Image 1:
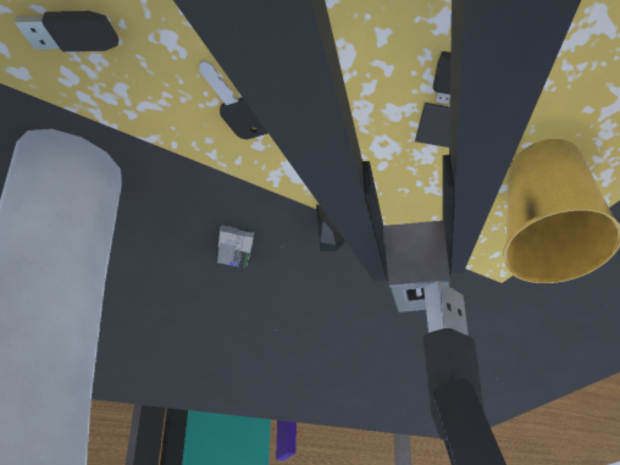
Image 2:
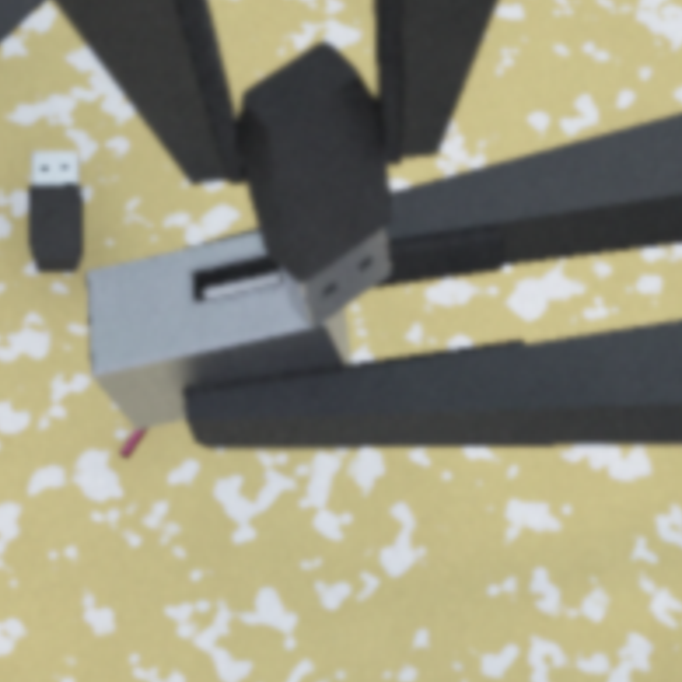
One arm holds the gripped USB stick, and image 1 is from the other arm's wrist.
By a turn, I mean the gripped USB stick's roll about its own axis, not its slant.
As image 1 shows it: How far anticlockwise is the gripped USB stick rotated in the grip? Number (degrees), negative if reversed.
31

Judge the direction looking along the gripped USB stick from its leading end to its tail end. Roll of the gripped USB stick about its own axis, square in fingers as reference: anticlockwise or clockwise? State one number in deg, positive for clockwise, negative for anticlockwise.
31

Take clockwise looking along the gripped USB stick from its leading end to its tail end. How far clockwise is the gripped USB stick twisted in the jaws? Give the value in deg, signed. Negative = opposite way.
31

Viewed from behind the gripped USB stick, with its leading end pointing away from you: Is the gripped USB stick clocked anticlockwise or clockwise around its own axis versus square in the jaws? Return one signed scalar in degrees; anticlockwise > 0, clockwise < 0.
31
